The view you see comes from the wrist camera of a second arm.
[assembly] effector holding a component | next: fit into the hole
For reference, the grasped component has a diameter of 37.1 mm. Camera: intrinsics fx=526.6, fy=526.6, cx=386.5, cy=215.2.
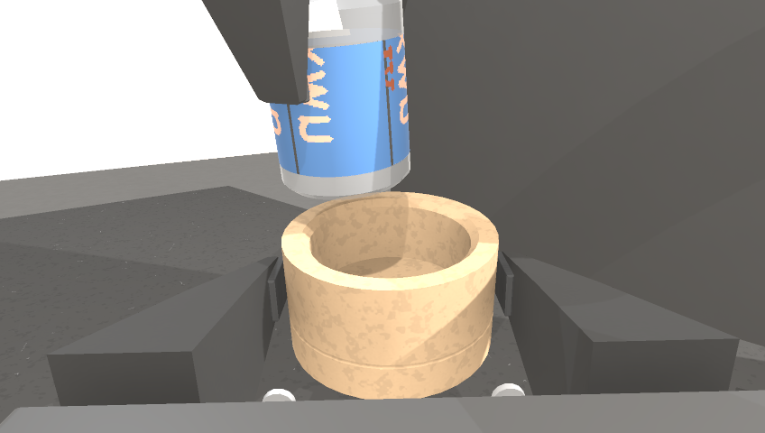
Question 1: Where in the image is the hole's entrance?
(389, 232)
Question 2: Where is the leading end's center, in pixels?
(347, 176)
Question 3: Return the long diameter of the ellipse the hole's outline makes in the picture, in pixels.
162
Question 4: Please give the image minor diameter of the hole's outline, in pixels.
73
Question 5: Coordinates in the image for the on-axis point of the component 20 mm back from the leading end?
(340, 109)
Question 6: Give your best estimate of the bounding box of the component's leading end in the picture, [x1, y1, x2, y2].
[290, 157, 403, 199]
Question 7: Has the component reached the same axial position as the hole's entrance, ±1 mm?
No
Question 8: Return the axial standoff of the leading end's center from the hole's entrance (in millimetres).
10.2
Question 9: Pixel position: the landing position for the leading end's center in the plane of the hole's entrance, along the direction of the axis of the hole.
(348, 209)
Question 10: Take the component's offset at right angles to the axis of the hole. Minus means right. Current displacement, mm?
11.4 mm
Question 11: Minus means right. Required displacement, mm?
-11.4 mm
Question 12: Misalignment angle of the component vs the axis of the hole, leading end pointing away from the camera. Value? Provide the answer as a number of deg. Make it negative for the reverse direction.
1
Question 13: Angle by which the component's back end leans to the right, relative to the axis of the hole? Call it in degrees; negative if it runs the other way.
-3
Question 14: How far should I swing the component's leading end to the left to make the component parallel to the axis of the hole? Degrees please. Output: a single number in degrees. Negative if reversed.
3
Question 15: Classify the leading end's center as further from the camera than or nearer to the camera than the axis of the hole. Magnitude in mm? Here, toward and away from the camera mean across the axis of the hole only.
16.3 mm further
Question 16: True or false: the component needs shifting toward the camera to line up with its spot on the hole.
True
